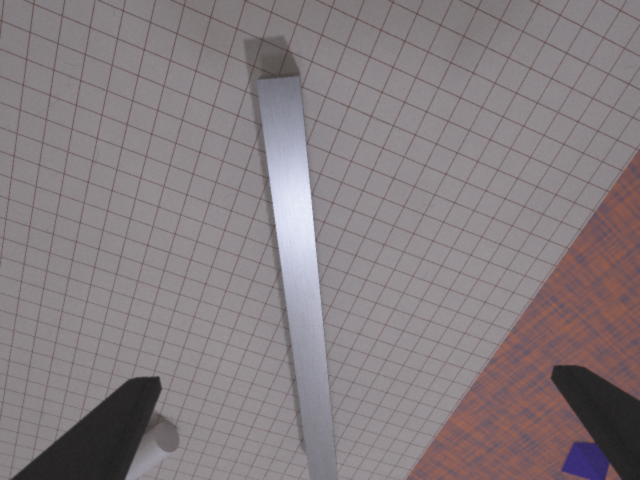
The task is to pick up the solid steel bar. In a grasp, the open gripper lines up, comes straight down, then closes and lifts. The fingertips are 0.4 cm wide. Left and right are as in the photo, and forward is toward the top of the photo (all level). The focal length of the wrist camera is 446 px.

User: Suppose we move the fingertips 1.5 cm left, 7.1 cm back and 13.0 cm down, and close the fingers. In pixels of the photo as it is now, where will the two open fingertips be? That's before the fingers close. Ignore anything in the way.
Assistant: [221, 316] and [384, 312]

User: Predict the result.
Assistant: It's held firmly, and lifts cleanly.

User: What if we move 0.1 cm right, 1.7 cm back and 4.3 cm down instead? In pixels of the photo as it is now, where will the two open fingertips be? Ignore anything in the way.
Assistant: [210, 329] and [481, 322]

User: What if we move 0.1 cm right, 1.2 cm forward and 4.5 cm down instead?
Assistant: [201, 253] and [493, 246]
